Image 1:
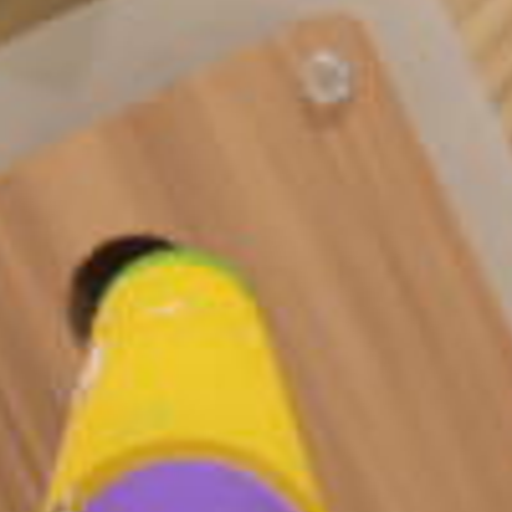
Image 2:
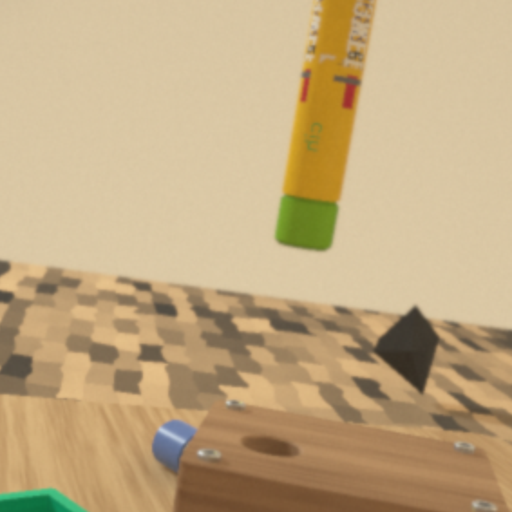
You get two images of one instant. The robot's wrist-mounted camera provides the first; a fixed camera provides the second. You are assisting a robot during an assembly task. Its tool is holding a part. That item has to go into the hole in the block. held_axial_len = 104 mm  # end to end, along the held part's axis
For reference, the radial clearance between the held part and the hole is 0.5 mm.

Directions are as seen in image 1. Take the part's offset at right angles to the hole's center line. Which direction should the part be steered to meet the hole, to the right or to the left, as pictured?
It should be steered to the left.

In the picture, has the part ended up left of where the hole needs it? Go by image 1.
No

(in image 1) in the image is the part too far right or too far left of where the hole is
too far right

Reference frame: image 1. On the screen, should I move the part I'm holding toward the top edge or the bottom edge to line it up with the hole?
bottom

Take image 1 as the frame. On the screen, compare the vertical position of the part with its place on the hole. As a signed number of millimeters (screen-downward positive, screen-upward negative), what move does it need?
+3.0 mm
